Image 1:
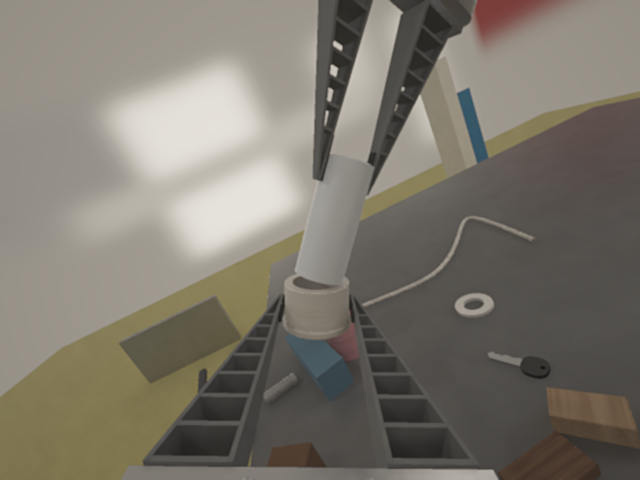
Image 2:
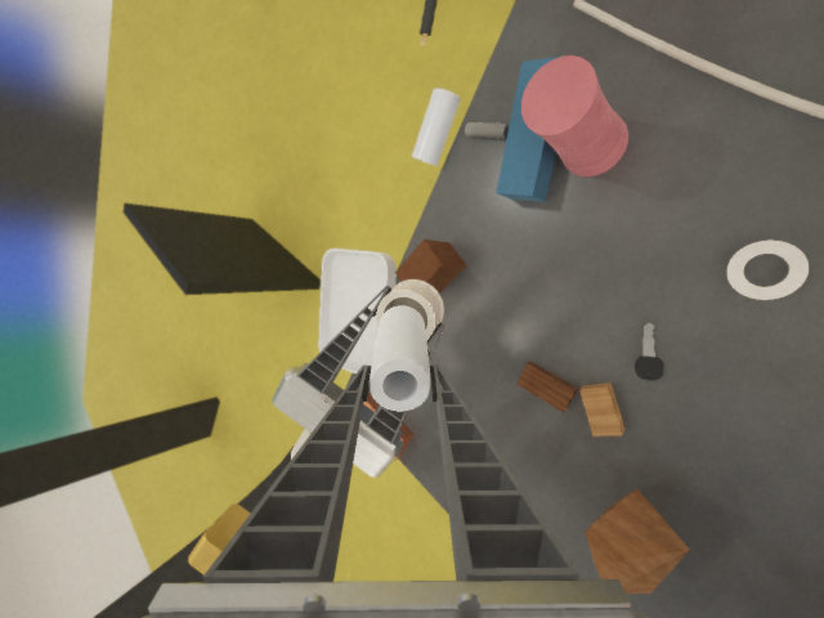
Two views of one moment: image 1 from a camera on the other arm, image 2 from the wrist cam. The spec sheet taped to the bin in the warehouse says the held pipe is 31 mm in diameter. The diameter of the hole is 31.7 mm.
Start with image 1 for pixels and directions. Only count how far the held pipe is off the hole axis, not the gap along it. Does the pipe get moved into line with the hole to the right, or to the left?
left
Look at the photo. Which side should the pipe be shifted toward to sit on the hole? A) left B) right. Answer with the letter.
A
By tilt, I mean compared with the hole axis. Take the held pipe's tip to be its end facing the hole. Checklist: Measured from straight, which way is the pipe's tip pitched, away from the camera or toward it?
The tip is pitched 4° toward the camera.
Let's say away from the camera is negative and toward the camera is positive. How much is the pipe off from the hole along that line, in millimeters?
+3.9 mm
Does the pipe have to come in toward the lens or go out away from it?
out
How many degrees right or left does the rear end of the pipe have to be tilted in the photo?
15° left.
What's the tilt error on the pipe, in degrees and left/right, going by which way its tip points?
15° left
